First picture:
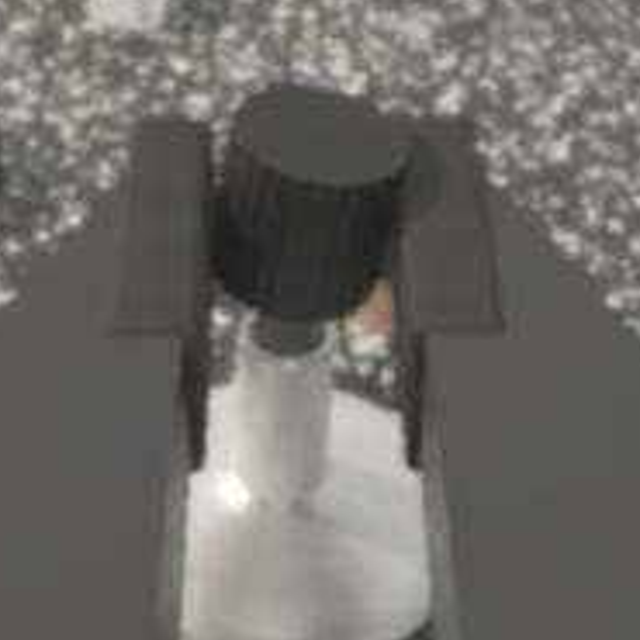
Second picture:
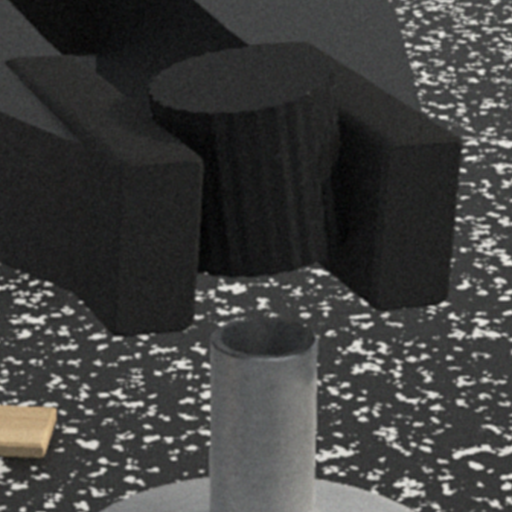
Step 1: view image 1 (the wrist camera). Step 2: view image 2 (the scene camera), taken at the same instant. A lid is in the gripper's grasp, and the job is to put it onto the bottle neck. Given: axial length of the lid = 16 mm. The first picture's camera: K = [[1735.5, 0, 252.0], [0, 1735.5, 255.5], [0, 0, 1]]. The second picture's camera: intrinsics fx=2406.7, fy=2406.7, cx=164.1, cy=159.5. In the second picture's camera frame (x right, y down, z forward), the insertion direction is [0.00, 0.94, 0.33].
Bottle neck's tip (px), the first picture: [287, 332]
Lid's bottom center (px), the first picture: [291, 268]
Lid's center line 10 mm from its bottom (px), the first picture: [310, 184]
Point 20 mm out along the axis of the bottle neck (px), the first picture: [297, 168]
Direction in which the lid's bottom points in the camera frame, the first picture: [-0.16, 0.78, 0.60]
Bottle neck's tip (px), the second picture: [264, 337]
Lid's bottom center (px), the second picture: [258, 238]
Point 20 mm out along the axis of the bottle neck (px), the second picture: [266, 134]
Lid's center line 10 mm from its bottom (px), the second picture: [247, 139]
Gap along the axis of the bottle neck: 9.4 mm
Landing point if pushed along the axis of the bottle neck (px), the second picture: [257, 331]
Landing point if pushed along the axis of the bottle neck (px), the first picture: [287, 341]
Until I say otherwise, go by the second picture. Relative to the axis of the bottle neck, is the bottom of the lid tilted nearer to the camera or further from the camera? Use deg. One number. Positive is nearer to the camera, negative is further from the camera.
-3
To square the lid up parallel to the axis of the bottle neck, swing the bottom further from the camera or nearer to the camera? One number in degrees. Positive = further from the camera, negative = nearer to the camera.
-3
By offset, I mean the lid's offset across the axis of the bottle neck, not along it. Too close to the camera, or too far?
Too far.
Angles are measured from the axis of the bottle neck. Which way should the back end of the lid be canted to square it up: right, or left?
It should be canted right.
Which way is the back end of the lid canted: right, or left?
It's canted left.
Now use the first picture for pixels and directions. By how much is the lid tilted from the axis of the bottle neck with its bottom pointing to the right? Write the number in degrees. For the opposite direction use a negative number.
-7
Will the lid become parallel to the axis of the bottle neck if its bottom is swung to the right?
Yes
